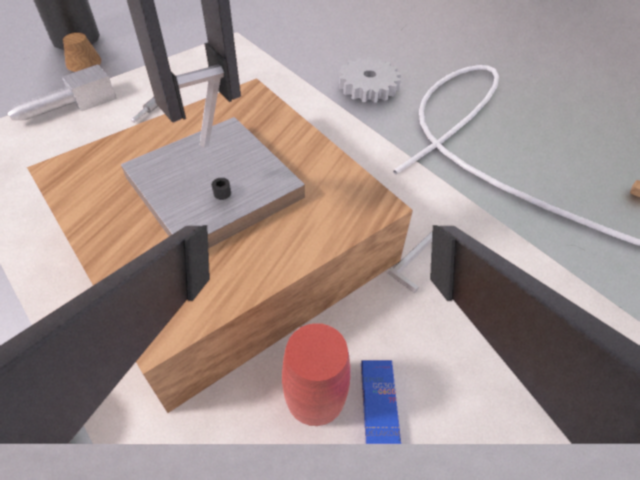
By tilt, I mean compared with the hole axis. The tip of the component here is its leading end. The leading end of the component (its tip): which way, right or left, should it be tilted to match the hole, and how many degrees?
Right, 12°
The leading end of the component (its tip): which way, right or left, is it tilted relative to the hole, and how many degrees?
Left, 12°
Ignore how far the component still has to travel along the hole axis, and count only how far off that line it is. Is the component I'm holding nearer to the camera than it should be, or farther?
It's farther than it should be.
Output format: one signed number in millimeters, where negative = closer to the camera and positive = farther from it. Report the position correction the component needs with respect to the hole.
-10.2
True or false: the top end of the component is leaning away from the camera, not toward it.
False
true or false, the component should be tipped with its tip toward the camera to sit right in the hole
true
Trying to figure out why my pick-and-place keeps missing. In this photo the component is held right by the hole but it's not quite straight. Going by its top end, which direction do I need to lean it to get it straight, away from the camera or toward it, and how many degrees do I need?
Away from the camera, 17°
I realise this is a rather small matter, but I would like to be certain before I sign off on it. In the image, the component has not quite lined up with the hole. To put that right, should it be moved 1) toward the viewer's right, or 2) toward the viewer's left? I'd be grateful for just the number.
1
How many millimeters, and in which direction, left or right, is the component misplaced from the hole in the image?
4.0 mm, left
